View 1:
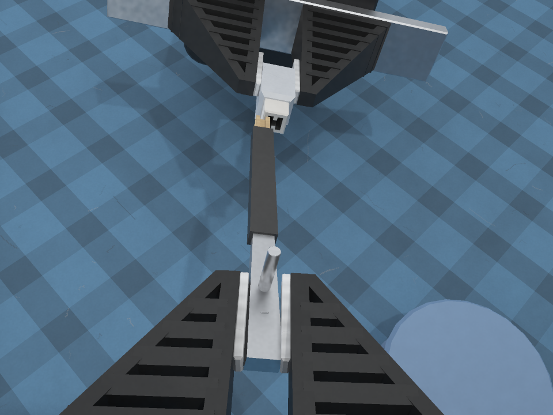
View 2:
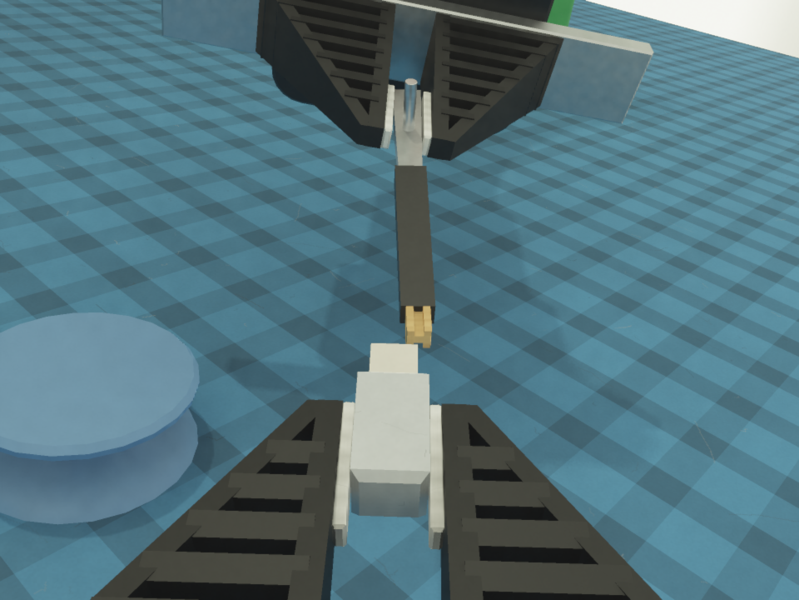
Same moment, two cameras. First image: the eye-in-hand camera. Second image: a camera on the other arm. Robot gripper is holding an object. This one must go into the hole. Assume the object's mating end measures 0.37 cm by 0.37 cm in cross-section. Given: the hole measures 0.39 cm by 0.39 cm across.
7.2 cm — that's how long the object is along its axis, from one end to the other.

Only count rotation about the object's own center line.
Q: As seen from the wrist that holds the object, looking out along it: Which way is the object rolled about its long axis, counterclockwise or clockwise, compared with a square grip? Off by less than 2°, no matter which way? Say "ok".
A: Clockwise

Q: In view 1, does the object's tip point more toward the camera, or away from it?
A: Away

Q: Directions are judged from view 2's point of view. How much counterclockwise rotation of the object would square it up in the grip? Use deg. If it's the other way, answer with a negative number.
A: -9
